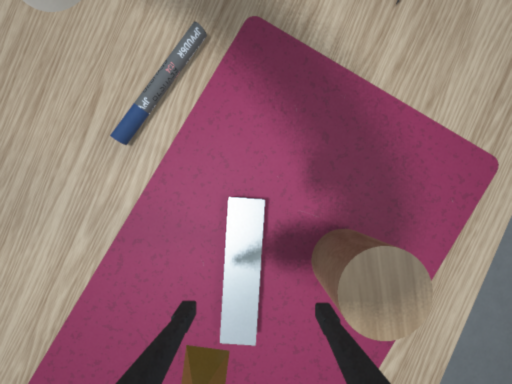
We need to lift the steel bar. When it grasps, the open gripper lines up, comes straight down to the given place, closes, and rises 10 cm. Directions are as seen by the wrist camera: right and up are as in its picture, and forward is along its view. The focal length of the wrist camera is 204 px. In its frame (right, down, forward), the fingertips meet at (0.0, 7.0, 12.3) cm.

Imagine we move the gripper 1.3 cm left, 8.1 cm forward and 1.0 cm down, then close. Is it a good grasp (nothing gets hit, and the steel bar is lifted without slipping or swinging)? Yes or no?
Yes

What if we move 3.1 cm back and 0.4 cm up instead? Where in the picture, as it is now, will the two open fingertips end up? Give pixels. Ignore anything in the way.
(176, 338) and (335, 340)

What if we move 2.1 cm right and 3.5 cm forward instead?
(236, 282) and (328, 283)
